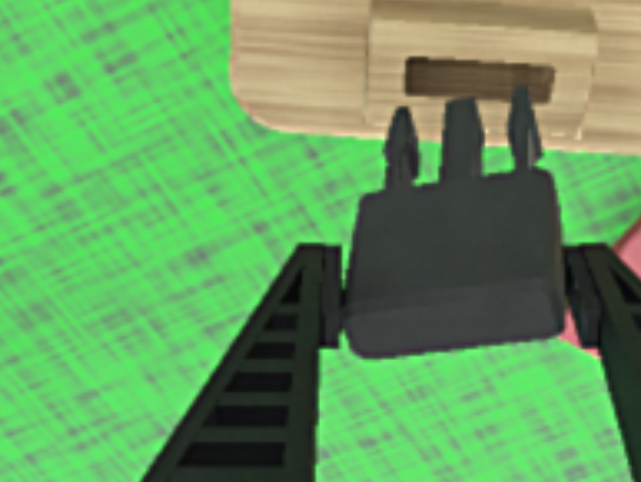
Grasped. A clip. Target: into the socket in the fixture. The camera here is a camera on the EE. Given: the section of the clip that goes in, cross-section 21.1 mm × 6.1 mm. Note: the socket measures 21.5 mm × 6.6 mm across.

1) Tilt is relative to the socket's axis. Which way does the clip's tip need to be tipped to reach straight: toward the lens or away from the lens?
Away from the lens, by 2°.

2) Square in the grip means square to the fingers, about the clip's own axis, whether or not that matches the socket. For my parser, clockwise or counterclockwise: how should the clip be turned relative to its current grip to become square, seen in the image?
clockwise

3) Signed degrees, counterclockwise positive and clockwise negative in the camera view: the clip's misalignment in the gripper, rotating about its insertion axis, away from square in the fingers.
15°

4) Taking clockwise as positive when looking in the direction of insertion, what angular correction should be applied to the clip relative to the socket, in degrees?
19°

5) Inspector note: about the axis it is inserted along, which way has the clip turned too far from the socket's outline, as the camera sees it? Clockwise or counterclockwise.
counterclockwise

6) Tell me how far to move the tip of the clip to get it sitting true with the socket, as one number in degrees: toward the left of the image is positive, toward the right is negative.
6°

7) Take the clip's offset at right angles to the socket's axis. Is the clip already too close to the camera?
No

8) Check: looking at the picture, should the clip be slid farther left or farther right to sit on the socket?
Farther right
